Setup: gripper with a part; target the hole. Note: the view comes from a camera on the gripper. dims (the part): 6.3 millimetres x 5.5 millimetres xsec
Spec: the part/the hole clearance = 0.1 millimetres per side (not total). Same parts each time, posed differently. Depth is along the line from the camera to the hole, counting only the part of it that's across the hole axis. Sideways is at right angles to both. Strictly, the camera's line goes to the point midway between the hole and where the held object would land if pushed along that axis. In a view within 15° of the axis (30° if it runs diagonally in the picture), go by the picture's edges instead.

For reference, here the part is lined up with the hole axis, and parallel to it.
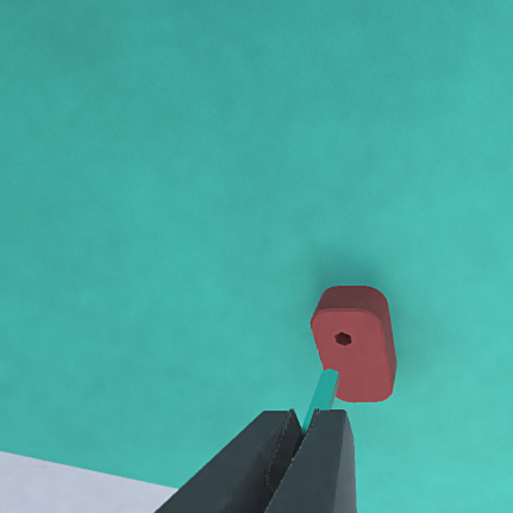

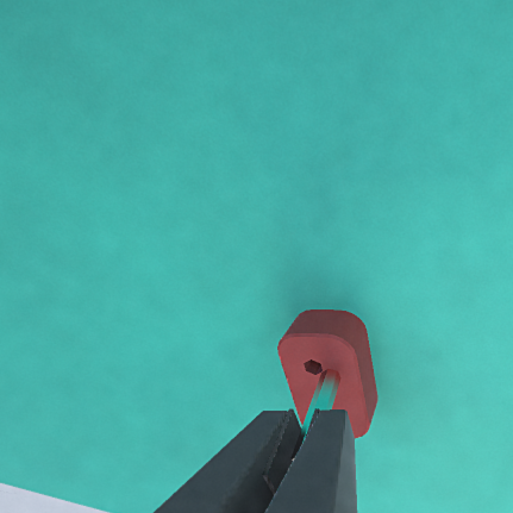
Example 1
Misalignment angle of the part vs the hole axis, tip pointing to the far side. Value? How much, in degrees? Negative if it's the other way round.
-3
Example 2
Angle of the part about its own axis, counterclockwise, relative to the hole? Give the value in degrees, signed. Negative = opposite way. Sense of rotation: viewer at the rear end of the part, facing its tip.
7
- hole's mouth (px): (313, 367)
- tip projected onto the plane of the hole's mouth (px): (333, 371)

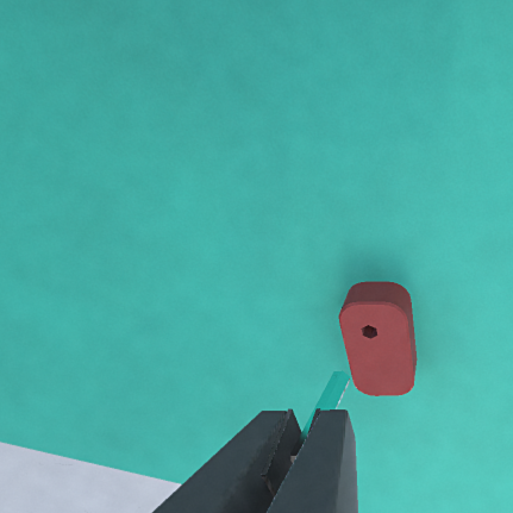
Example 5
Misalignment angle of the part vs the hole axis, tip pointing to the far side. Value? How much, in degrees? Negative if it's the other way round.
-3
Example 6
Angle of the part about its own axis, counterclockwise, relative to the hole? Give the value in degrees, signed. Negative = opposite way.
-19
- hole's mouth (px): (369, 332)
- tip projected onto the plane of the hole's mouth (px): (356, 330)

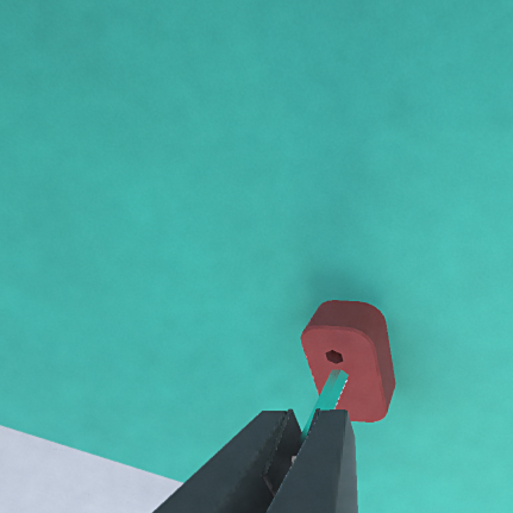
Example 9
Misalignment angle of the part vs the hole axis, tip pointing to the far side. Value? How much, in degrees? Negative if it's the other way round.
0
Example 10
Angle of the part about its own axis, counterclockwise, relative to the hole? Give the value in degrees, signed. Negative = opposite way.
-22
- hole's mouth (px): (334, 357)
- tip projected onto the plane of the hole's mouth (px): (347, 358)

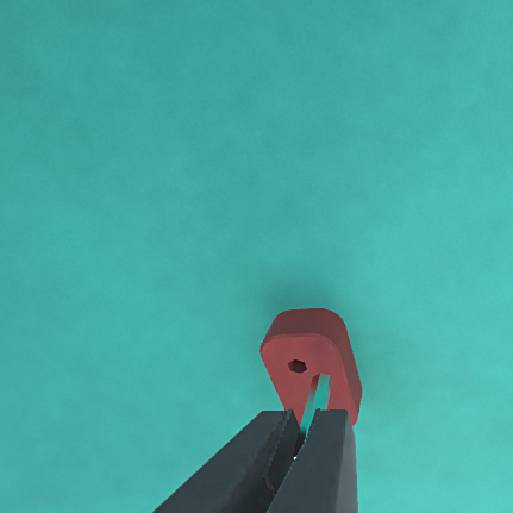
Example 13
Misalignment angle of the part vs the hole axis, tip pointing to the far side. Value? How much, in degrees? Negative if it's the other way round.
3
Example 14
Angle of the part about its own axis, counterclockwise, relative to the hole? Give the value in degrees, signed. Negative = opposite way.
-2
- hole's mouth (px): (297, 366)
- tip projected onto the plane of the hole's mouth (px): (326, 367)

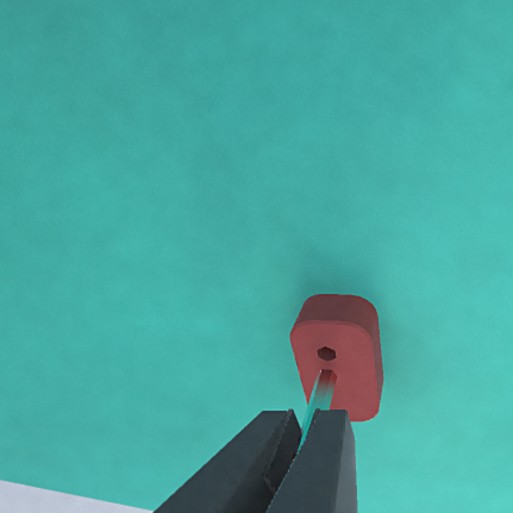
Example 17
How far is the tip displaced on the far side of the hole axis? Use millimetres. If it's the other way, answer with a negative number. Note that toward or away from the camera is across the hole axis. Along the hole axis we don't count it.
6.1
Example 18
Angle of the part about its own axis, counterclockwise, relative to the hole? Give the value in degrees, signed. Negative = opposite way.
24
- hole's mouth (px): (326, 354)
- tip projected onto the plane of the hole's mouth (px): (329, 368)

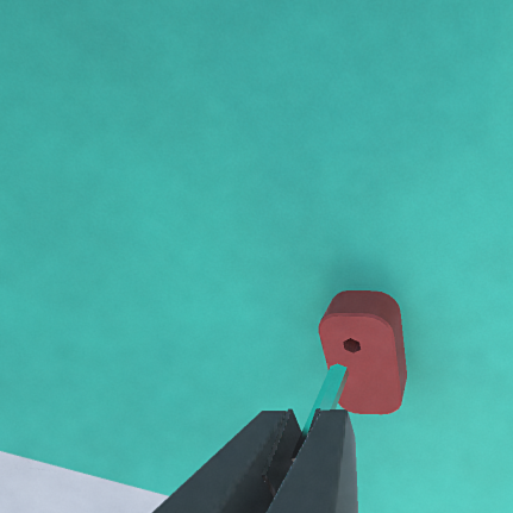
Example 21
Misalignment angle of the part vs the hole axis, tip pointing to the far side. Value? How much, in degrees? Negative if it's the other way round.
-10
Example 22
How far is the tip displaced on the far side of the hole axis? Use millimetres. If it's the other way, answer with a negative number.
1.4
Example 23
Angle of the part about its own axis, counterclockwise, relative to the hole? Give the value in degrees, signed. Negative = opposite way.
0
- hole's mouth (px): (352, 345)
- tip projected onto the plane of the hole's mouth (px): (348, 347)

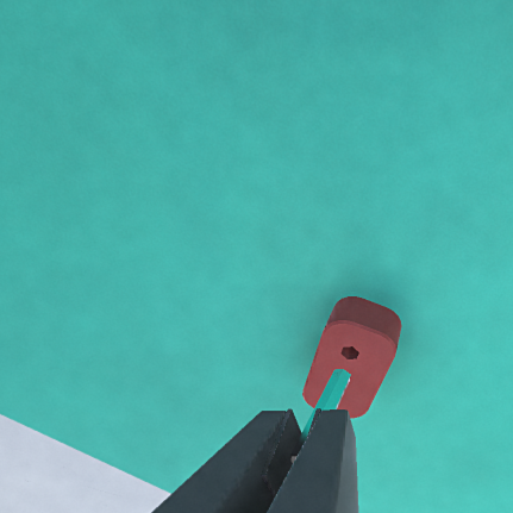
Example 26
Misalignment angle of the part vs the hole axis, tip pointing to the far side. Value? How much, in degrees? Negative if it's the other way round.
-4
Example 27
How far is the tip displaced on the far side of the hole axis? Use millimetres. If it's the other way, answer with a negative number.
-0.1
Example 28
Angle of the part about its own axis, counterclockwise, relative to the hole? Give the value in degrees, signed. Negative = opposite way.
7
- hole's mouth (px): (350, 353)
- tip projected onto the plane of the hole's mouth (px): (349, 352)
